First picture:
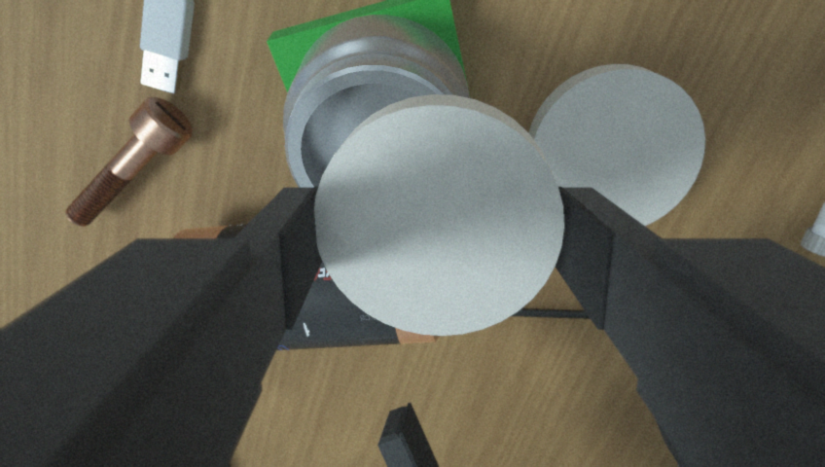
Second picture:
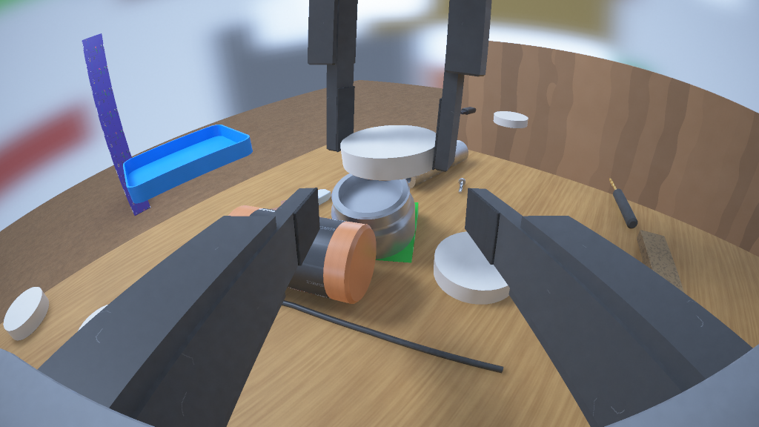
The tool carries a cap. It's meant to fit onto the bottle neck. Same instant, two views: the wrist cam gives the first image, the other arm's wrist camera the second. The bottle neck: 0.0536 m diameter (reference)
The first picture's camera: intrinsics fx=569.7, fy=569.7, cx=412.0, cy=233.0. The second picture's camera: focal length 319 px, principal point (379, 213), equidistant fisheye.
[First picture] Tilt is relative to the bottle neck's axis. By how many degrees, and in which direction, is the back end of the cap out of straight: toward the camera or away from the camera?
12°, toward the camera
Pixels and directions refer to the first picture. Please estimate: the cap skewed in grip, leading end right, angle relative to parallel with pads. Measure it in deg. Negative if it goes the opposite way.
5
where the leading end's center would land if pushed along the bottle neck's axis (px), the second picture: (394, 195)
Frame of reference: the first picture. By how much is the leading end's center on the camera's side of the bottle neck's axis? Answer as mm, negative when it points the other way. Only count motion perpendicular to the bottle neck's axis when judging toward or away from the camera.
0.5
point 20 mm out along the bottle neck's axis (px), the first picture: (372, 191)
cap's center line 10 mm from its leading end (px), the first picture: (437, 226)
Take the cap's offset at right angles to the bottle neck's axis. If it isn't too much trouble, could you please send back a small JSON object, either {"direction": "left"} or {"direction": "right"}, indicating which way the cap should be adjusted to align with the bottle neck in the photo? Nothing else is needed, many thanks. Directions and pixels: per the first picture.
{"direction": "left"}
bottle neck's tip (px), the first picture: (376, 155)
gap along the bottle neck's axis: 29.0 mm
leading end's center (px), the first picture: (438, 210)
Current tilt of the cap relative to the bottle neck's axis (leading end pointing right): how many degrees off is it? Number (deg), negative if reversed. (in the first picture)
5
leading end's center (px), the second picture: (391, 159)
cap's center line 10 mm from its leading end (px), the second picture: (390, 143)
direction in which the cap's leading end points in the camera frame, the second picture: [0.08, 0.84, 0.53]
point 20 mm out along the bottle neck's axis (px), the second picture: (366, 166)
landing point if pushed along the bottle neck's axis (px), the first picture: (435, 155)
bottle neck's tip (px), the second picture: (370, 189)
